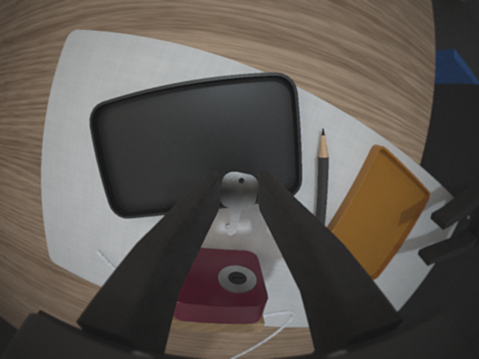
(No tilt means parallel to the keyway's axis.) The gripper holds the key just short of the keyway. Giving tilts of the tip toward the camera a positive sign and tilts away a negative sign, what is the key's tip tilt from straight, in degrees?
+9°

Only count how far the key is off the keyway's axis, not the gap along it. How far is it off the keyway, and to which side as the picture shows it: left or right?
10.1 mm to the left

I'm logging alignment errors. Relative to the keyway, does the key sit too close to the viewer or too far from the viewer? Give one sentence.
It sits too far from the viewer.

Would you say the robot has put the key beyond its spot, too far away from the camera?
Yes

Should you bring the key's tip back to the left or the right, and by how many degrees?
The right, 5°

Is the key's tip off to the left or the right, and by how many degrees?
The left, 5°

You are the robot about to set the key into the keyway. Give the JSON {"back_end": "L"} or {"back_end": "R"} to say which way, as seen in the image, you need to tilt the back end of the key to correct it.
{"back_end": "L"}
